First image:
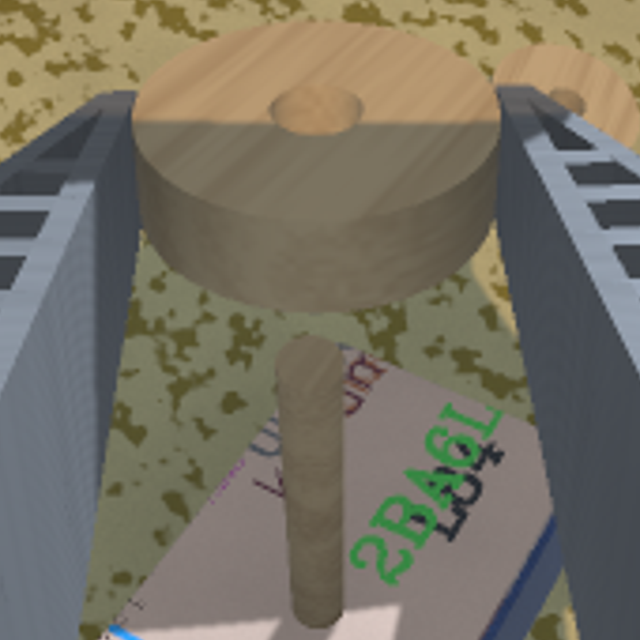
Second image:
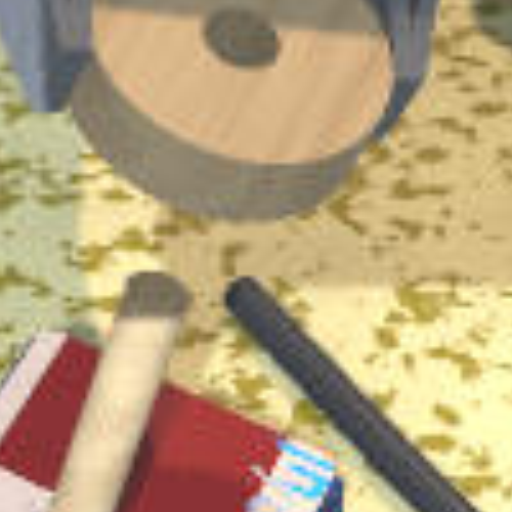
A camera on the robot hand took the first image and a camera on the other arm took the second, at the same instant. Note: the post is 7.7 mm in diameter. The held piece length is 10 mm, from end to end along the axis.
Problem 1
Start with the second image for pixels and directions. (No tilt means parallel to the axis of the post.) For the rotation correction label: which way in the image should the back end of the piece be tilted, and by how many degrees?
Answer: Left, 4°
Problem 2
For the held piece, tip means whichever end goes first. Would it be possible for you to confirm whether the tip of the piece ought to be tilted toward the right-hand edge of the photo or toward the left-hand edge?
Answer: It ought to be tilted toward the right-hand edge.
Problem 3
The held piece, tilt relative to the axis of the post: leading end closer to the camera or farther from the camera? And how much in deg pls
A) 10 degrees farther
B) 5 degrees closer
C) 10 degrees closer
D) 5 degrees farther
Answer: A
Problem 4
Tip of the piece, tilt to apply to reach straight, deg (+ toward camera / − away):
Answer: 10°
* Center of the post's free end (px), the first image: [310, 362]
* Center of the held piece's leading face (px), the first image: [317, 199]
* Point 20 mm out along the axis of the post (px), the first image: [306, 246]
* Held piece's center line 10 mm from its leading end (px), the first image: [316, 111]
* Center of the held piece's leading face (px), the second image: [213, 101]
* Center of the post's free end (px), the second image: [158, 292]
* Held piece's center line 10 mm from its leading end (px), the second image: [241, 40]
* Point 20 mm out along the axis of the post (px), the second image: [205, 159]
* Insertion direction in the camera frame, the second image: [-0.21, 0.68, 0.70]
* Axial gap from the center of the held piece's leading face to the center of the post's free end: 27.6 mm
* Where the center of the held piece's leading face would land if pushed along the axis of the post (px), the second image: [147, 288]
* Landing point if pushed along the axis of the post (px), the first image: [320, 366]
